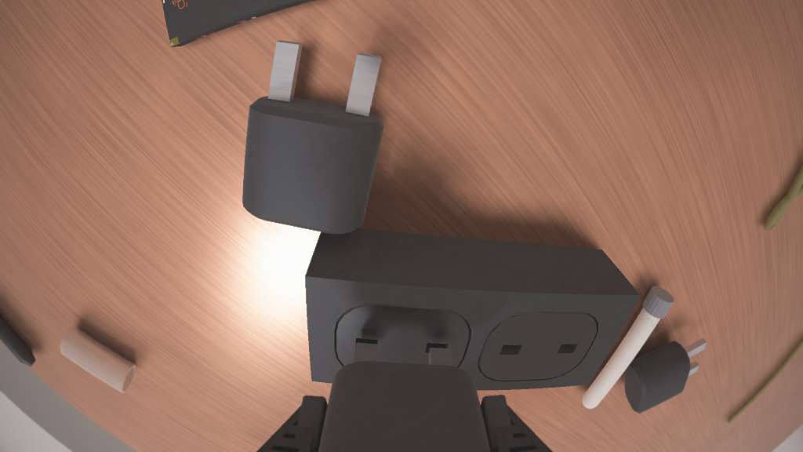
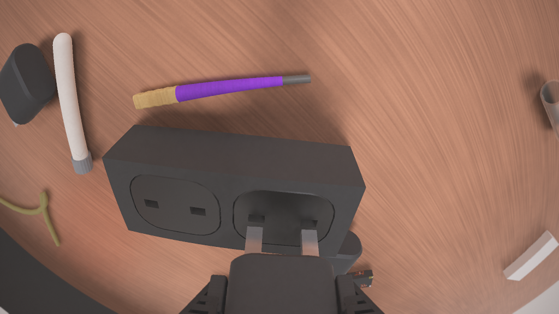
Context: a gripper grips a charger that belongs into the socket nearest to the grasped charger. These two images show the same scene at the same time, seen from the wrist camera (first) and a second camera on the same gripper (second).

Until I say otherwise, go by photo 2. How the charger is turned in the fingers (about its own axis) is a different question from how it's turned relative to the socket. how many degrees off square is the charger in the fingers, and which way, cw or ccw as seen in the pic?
5° cw

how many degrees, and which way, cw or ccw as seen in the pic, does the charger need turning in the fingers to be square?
5° ccw

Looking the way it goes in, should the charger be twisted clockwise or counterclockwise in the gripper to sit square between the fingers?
It should be twisted counterclockwise in the gripper.

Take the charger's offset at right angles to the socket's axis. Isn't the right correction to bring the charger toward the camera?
Yes

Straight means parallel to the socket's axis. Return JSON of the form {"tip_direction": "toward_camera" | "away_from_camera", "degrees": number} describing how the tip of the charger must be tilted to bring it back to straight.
{"tip_direction": "away_from_camera", "degrees": 6}
